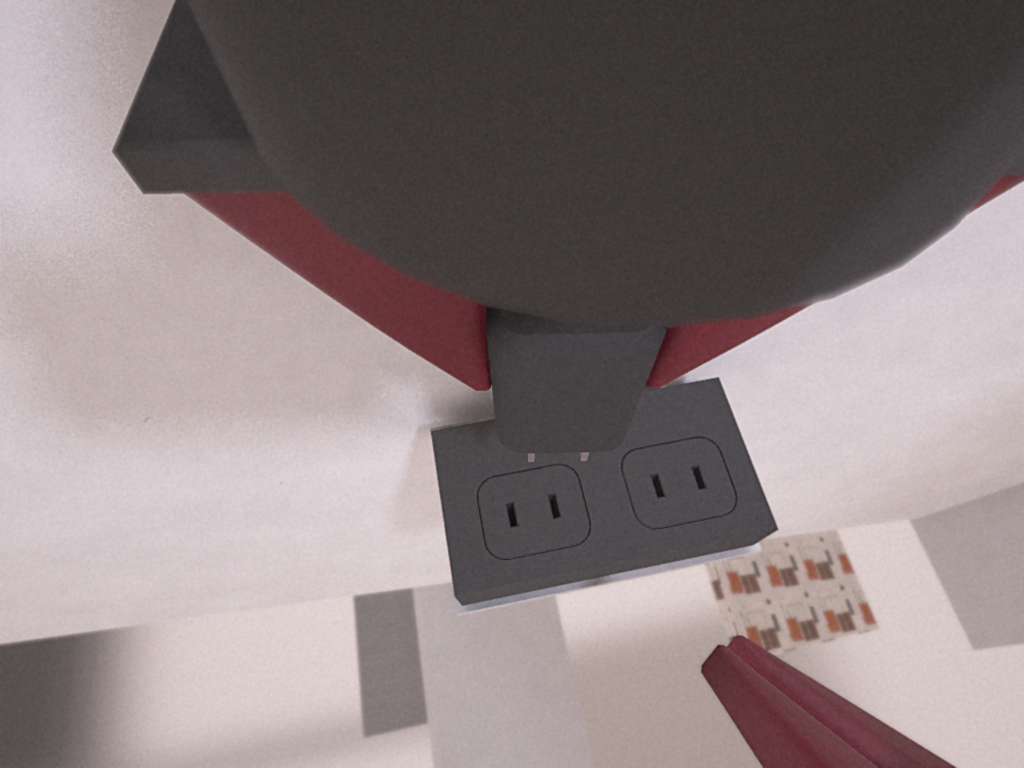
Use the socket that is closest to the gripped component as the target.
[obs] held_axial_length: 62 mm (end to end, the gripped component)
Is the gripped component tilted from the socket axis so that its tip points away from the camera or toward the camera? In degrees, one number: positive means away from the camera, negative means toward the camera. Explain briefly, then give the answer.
If it were straight, the gripped component would be seen about 20° from end-on
It's seen about 22° from end-on
Its tail end leans 22 - 20 = 2° away from the camera, so its tip points toward the camera
Final answer: -2

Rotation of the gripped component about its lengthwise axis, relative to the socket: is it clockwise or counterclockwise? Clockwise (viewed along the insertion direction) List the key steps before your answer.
Across its tip, its midline runs from x=527, y=450 to x=585, y=449
Matched to the socket, that would run from x=528, y=455 to x=584, y=444
So it's rolled about 10° clockwise
Final answer: clockwise

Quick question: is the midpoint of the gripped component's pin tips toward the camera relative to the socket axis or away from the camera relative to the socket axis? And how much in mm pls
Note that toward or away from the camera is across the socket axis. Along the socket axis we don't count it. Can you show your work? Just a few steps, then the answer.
Tip at x=556, y=449, socket at x=533, y=510
Gap along the axis ≈ 35.4 mm
Pushed straight in, it lands at x=551, y=491
Its miss has a component of 20.3 px away from the camera
Scale that way ≈ 3.33 px/mm
Offset = 20.3 / 3.33 = 6.1 mm
Final answer: away, 6.1 mm

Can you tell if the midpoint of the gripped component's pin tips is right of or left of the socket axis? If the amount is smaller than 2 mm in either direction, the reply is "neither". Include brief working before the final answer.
Tip at x=556, y=449, socket at x=533, y=510
Gap along the axis ≈ 35.4 mm
Pushed straight in, it lands at x=551, y=491
Its miss has a component of 16.8 px right
Scale that way ≈ 3.4 px/mm
Offset = 16.8 / 3.4 = 4.9 mm
Final answer: right
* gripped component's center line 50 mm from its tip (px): x=570, y=341
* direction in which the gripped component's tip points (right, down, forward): [0.02, 0.47, 0.88]
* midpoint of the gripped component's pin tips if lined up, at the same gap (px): x=534, y=472
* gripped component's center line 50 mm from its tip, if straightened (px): x=569, y=347
